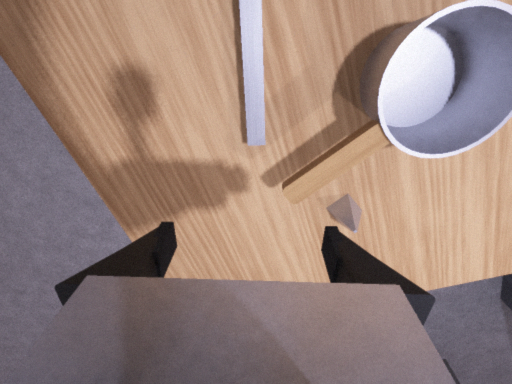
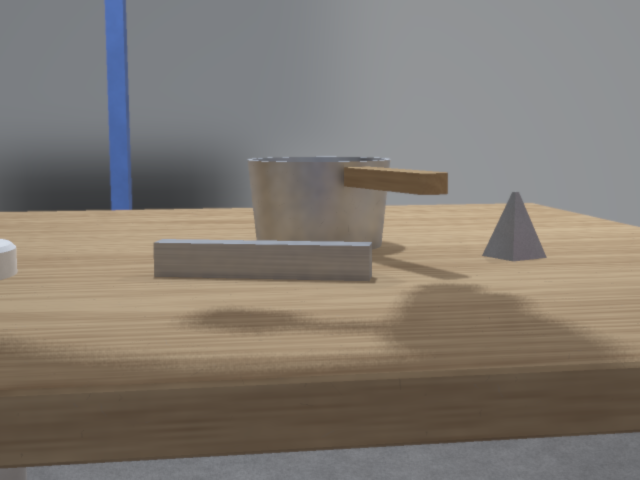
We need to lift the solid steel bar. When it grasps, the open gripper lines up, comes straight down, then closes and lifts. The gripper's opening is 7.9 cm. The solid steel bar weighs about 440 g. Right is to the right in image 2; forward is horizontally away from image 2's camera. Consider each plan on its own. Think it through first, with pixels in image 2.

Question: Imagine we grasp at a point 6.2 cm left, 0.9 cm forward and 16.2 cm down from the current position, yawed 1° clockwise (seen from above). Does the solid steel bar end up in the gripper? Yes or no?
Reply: Open fingertips: (253, 261) and (287, 243)
Their height above the table: 1.6 cm
Way in: clear.
The fingers overlap it by 0.6 cm from their tips.
Width at the pads: 1.9 cm
Once gripped, the pads press on it head-on.
Weight: about 440 g
Center of mass: (262, 259), 0.6 cm horizontally from the middle of where it's gripped
The pads can hold that.
Answer: Yes

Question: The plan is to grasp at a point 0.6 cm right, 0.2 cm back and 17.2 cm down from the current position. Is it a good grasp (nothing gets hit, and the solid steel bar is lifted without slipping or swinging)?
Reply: Open fingertips: (368, 280) and (386, 261)
Their height above the table: 0.6 cm
Way in: a finger hits the pan at (400, 171).
Answer: No.

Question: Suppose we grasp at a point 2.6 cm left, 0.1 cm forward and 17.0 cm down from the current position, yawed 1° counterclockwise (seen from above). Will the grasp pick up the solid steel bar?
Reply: Open fingertips: (314, 276) and (337, 257)
Their height above the table: 0.8 cm
Way in: clear.
The fingers overlap it by 1.4 cm from their tips.
Width at the pads: 1.8 cm
Once gripped, the pads press on it head-on.
Weight: about 440 g
Center of mass: (262, 259), 4.2 cm horizontally from the middle of where it's gripped
The pads can hold that.
Answer: Yes

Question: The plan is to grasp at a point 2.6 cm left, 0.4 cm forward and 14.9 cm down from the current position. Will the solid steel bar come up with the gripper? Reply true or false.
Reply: Open fingertips: (314, 239) and (339, 225)
Their height above the table: 2.9 cm
Way in: clear.
Between the pads: nothing. They close 0.7 cm short of it.
Answer: false

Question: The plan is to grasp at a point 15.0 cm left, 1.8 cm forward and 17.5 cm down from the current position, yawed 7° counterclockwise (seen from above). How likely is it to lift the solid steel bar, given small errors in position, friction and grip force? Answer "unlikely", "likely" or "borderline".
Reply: Open fingertips: (118, 279) and (152, 260)
Their height above the table: 0.4 cm
Way in: clear.
Between the pads: nothing. They close 0.6 cm to the side of it.
Answer: unlikely

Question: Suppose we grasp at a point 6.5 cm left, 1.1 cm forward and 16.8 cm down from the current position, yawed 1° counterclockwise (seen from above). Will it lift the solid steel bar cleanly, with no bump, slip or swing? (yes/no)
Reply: Open fingertips: (250, 270) and (280, 252)
Their height above the table: 1.0 cm
Way in: clear.
The fingers overlap it by 1.2 cm from their tips.
Width at the pads: 1.8 cm
Once gripped, the pads press on it head-on.
Weight: about 440 g
Center of mass: (262, 259), 0.2 cm horizontally from the middle of where it's gripped
The pads can hold that.
Answer: yes
